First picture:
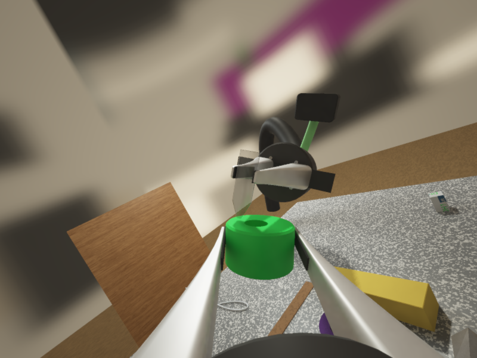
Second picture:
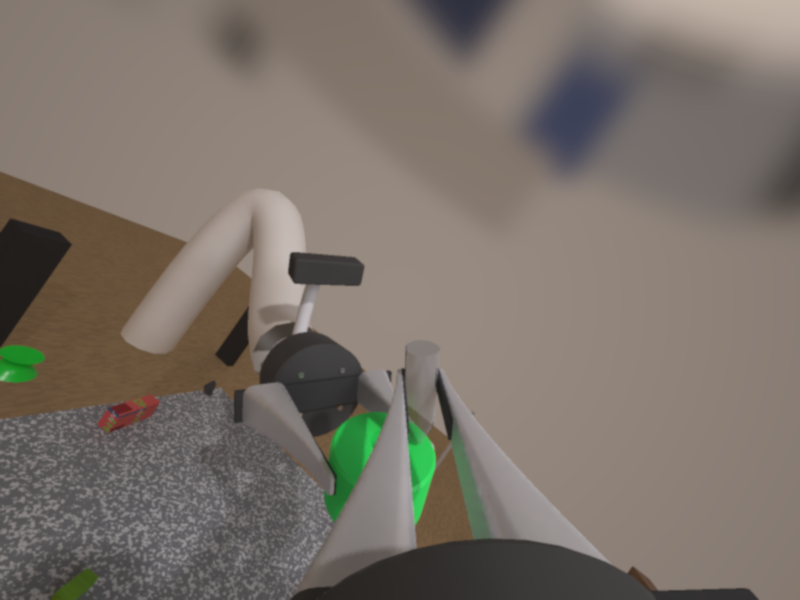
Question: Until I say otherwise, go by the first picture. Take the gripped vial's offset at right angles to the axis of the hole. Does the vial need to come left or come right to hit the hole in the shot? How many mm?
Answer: Right, 14.6 mm
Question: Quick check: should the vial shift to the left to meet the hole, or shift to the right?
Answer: It should shift to the right.
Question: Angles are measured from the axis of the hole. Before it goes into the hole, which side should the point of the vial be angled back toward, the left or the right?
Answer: It should be angled back toward the right.
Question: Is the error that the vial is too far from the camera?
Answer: Yes
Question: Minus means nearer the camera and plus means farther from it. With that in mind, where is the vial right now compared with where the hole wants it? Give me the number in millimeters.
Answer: +6.2 mm
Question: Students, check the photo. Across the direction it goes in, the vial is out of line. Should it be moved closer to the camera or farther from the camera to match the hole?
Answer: Closer
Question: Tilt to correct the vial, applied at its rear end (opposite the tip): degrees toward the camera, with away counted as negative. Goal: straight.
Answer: -5°
